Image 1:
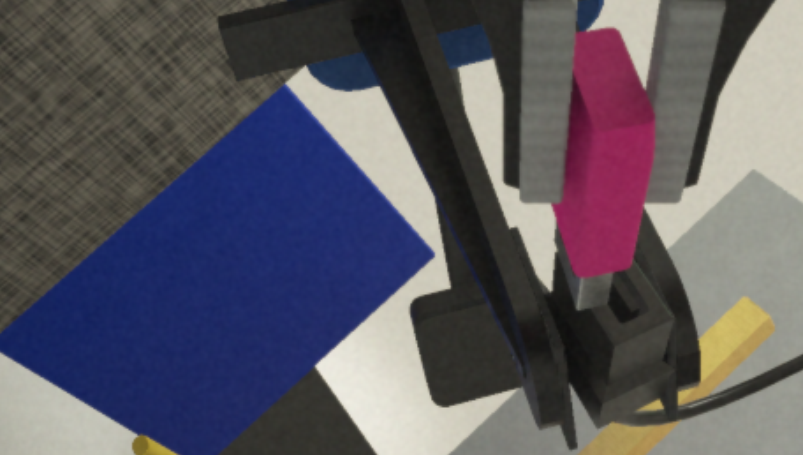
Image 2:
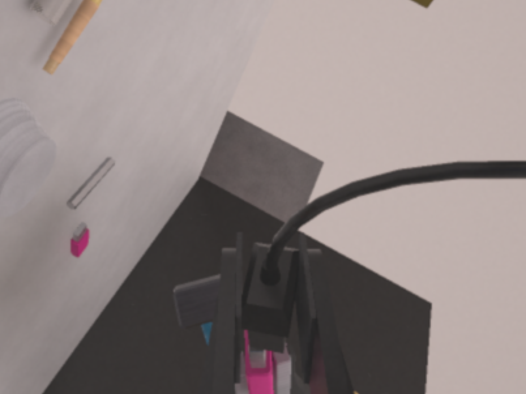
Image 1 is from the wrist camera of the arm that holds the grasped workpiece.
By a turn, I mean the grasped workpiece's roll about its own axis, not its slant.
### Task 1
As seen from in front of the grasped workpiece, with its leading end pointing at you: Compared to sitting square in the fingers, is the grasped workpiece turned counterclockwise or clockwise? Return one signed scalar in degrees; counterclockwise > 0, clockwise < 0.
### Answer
-14
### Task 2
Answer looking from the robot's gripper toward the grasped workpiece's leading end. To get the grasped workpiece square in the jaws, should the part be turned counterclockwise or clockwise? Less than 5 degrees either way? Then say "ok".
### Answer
Clockwise
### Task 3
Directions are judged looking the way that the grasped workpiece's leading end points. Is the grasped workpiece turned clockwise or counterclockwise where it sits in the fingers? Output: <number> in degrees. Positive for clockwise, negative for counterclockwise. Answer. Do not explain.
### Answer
-14
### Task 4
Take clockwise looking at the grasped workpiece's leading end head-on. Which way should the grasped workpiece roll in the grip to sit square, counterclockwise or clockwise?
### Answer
Counterclockwise
